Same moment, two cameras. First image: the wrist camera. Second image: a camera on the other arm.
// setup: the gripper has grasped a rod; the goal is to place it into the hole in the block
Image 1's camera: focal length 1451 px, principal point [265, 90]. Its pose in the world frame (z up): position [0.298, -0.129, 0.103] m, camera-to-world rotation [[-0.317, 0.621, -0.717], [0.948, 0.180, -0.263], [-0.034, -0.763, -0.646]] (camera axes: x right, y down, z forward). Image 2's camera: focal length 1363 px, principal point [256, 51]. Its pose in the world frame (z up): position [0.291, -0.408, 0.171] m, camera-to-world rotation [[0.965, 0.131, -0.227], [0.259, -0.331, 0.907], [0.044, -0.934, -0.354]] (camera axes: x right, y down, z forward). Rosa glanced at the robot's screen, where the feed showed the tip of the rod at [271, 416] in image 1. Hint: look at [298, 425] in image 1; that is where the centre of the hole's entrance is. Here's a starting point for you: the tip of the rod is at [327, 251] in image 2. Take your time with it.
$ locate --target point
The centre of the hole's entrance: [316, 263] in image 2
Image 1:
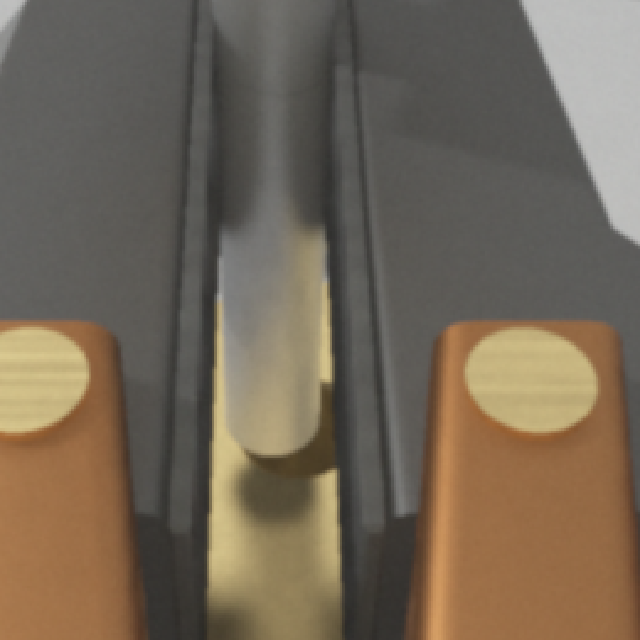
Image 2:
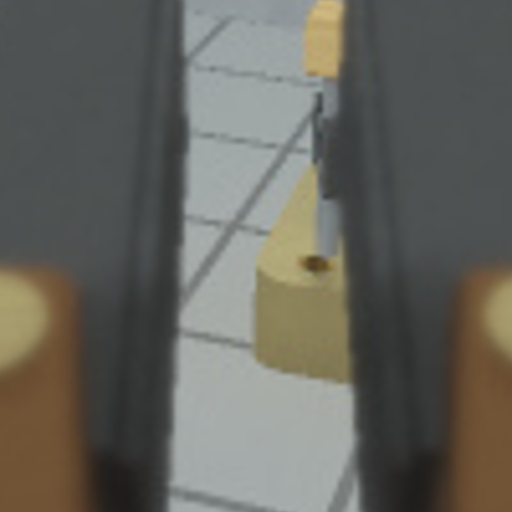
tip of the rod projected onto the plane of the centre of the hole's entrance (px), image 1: [273, 452]
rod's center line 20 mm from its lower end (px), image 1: [272, 191]
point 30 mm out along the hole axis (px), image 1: [287, 83]
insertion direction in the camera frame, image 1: [0.03, 0.76, 0.65]
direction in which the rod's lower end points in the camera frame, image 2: [-0.04, 0.95, 0.32]
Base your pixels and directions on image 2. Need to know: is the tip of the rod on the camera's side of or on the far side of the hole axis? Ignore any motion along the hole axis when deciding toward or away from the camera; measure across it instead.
camera's side
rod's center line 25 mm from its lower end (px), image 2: [333, 145]
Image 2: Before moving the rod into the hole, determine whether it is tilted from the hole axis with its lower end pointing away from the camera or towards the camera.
towards
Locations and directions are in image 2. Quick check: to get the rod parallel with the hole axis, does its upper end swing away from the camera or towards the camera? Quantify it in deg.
towards, 2°
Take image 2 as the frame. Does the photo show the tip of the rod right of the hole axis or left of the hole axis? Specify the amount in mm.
right, 2 mm
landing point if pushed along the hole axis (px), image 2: [326, 267]
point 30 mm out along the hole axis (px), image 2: [324, 138]
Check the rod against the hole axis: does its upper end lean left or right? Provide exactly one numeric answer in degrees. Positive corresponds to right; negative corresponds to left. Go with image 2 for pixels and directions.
-1
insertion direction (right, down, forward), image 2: [-0.04, 0.93, 0.35]
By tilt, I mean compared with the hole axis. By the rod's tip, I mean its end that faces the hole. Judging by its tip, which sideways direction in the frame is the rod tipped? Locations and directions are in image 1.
Left
